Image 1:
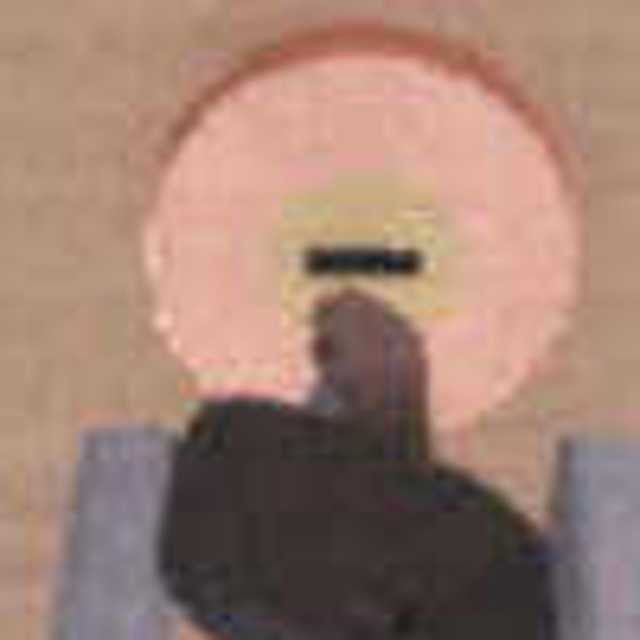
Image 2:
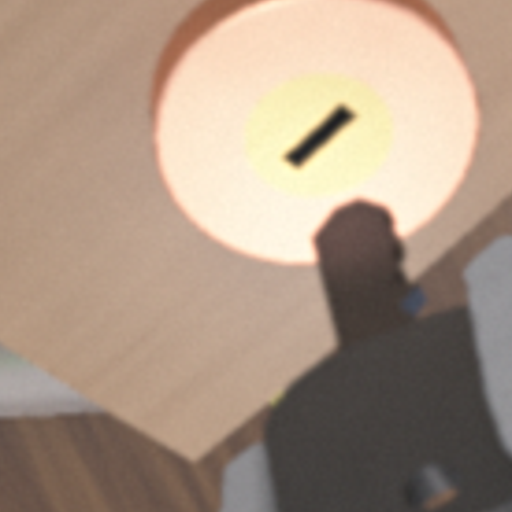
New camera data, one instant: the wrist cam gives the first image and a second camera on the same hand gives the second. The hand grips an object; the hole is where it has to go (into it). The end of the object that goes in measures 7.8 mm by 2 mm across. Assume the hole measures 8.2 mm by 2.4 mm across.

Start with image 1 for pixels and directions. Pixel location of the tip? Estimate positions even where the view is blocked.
[363, 306]

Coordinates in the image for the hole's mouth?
[362, 262]

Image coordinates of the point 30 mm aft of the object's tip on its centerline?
[364, 555]

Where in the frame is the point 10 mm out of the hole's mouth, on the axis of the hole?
[363, 326]

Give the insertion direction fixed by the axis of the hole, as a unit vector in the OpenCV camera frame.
[0.00, -0.47, 0.88]

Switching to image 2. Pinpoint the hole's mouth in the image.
[319, 136]

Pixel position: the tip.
[351, 209]

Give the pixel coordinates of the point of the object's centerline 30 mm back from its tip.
[419, 434]

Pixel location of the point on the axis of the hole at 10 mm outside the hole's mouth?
[335, 195]

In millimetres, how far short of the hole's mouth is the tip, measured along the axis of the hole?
11 mm

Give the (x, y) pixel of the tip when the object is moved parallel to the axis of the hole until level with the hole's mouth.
[333, 146]

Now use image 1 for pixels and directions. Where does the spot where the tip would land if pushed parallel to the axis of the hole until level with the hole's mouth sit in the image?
[363, 239]

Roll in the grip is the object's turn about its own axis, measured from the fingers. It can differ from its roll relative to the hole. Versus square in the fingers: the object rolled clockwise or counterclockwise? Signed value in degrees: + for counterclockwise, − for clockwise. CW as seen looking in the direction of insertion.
-23

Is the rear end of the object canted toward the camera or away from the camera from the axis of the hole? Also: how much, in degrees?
0°

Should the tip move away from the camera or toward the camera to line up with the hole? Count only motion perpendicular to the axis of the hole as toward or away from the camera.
Away

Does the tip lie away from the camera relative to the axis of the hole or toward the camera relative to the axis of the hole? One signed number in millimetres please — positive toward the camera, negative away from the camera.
2

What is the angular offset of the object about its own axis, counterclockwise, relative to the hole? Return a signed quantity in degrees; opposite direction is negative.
-23

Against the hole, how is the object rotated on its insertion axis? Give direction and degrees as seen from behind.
Clockwise 23°

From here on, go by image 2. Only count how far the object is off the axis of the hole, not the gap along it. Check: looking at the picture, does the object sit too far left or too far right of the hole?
Too far right

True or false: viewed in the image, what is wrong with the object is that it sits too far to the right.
True

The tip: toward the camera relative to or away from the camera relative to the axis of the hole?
Away

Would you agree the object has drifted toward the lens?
No
